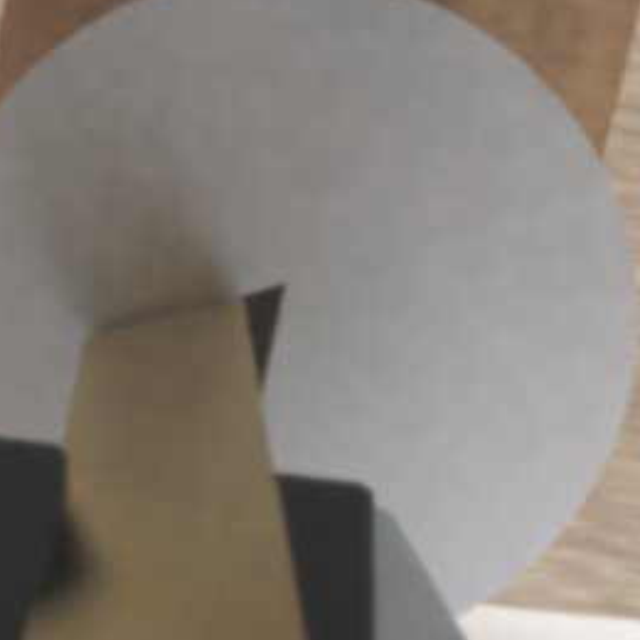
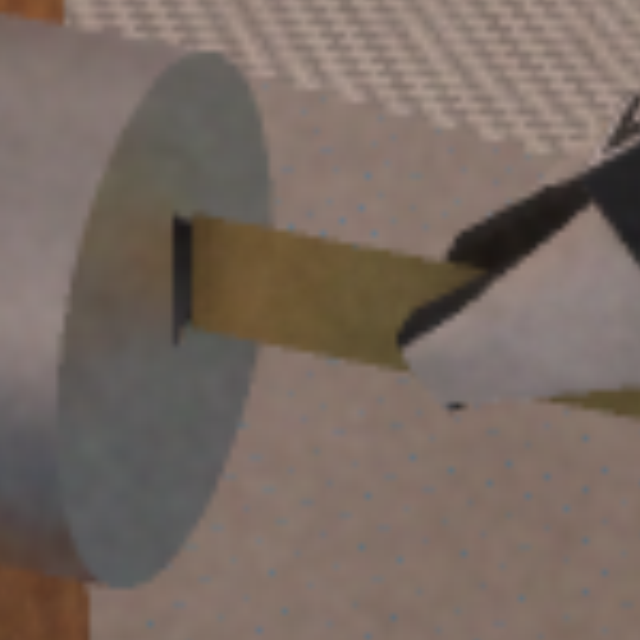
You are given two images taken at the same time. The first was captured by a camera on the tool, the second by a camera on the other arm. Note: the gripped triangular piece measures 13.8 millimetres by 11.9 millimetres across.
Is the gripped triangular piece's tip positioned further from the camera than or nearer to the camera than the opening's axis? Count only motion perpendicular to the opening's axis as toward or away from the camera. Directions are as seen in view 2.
further

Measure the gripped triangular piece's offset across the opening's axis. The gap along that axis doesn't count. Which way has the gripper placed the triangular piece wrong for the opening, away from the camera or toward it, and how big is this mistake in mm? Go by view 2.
Away from the camera, 2.6 mm.

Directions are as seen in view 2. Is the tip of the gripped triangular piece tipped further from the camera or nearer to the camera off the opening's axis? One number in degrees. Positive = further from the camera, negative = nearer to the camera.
3

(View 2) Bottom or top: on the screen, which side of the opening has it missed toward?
top

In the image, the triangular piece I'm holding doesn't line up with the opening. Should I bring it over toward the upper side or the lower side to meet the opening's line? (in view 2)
lower

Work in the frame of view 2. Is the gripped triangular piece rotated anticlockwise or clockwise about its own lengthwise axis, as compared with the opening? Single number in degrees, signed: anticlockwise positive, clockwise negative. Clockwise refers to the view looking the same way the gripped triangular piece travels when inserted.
-4

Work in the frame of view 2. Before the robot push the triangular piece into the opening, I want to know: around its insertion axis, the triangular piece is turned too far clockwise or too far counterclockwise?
Too far clockwise
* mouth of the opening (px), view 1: (208, 365)
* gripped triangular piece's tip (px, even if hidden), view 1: (174, 359)
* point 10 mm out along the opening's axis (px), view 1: (206, 411)
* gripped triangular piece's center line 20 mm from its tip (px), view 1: (175, 466)
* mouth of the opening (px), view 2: (191, 268)
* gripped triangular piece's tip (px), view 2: (204, 259)
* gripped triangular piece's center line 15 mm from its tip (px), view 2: (329, 283)
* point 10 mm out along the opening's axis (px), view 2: (276, 284)
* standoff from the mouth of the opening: 0.04 cm
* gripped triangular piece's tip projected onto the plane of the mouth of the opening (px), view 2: (201, 258)
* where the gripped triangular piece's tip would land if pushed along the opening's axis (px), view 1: (174, 357)

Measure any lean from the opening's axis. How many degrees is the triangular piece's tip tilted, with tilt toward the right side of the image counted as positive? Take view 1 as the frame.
-2°

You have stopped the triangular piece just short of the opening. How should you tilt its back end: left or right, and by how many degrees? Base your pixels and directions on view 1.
Left, 2°
